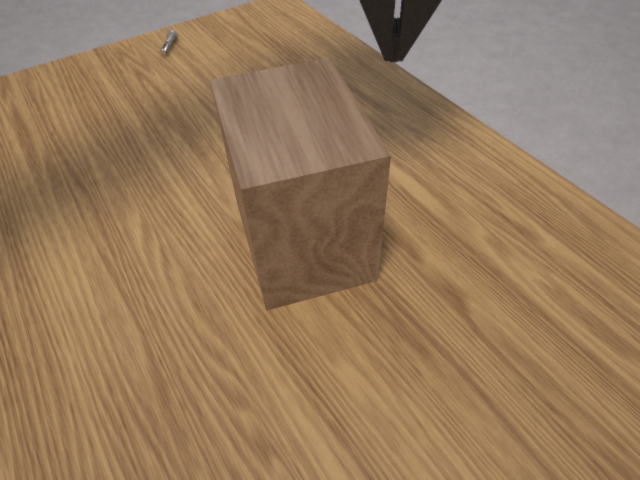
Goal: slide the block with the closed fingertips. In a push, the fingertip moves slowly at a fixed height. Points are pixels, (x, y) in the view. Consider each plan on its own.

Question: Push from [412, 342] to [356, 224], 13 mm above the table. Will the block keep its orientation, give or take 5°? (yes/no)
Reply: no

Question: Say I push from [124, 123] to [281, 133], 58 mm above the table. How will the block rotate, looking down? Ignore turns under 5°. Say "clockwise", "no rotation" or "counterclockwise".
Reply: clockwise

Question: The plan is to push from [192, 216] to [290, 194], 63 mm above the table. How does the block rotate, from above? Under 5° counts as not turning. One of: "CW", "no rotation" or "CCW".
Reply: CCW
